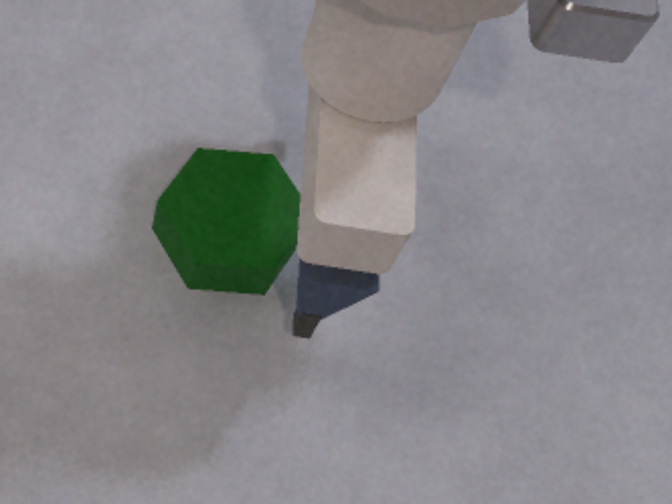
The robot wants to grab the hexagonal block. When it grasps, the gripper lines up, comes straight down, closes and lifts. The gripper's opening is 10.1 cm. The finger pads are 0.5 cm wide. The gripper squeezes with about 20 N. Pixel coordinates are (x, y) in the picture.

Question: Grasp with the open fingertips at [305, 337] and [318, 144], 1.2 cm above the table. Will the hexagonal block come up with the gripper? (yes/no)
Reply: no
